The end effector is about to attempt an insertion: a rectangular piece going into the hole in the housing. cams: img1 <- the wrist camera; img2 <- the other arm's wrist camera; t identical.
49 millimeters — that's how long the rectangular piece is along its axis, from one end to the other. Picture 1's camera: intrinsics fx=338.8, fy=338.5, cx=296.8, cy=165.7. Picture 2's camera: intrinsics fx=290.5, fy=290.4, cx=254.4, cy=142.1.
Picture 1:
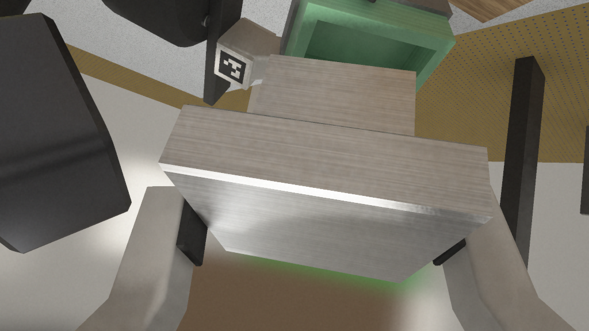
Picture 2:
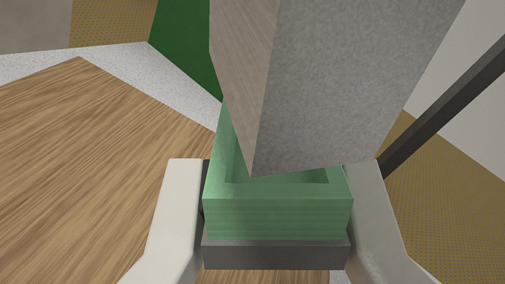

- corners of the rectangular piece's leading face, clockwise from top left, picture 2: [209, 52], [291, 50], [372, 160], [250, 177]
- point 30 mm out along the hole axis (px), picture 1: [374, 131]
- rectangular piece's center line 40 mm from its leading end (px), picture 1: [318, 206]
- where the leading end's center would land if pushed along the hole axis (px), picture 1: [335, 56]
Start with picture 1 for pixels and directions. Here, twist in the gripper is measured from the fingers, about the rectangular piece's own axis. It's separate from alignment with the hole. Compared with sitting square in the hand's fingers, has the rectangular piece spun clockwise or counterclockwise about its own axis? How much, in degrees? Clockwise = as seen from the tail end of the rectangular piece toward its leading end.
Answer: counterclockwise, 1 degree
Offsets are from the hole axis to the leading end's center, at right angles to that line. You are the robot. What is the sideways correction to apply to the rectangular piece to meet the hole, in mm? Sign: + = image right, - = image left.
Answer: +9 mm
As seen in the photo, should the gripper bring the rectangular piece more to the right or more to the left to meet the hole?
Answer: It should bring it more to the right.
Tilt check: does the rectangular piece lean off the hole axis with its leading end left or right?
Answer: right
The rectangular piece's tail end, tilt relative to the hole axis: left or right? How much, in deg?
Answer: left, 11 degrees
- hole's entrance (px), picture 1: [364, 63]
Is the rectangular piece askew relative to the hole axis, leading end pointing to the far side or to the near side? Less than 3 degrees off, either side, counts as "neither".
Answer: neither
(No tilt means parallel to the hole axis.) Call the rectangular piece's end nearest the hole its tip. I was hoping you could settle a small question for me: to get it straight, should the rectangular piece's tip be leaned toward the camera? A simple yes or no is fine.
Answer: No
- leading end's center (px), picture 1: [338, 89]
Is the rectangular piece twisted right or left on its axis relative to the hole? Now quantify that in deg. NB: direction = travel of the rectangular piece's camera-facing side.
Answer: left, 16 degrees
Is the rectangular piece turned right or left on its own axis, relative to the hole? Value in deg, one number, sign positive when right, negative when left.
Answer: -16
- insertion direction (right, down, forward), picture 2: [0.00, 0.82, 0.57]
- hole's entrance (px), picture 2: [272, 131]
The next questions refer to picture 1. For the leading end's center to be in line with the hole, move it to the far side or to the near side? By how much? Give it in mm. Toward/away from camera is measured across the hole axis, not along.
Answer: far side, 5 mm
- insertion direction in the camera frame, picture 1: [0.01, -0.84, 0.54]
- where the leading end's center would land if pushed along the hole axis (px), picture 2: [273, 154]
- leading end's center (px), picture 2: [276, 97]
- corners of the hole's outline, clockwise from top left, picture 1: [317, 19], [437, 50], [401, 97], [297, 75]
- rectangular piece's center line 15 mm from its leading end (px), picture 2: [290, 28]
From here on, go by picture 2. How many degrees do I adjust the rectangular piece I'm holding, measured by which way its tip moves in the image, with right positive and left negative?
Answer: 8°
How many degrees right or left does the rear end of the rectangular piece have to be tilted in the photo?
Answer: 8° left.
